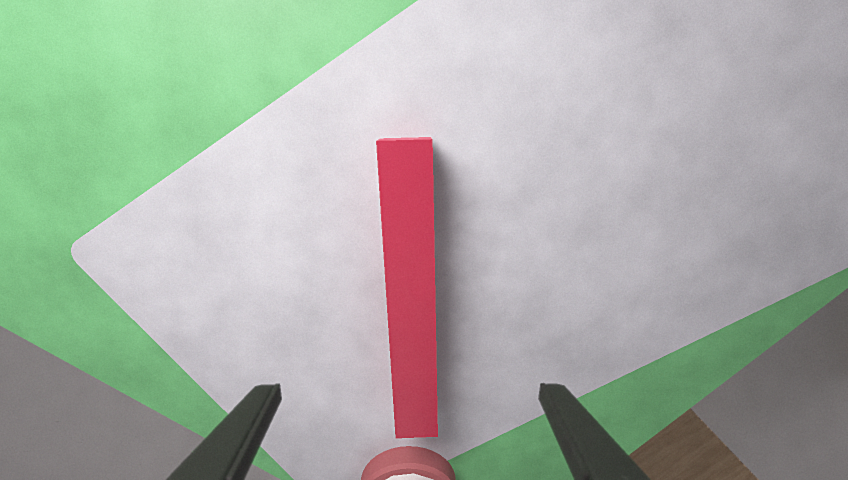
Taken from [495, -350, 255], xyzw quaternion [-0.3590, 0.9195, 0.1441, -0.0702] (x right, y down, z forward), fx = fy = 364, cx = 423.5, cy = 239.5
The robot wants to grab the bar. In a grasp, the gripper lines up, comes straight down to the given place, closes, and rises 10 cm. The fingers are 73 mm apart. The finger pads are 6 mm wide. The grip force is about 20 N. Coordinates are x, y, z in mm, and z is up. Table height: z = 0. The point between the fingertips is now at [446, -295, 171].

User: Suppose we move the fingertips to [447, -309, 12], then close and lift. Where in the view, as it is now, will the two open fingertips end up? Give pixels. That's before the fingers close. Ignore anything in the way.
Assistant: [373, 214] and [478, 215]

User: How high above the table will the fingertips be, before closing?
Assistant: 12 mm

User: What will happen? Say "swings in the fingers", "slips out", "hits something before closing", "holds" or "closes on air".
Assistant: holds

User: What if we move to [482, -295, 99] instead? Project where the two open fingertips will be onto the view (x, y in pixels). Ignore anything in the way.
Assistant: [270, 232] and [434, 234]

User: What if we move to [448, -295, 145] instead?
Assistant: [301, 334] and [511, 335]

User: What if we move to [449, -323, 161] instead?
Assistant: [341, 303] and [592, 304]

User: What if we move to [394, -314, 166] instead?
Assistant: [458, 434] and [683, 432]

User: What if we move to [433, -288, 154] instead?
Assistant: [317, 390] and [532, 390]

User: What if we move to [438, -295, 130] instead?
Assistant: [335, 329] and [519, 329]

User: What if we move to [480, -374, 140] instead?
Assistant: [382, 87] and [627, 93]

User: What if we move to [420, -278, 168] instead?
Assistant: [322, 463] and [551, 461]
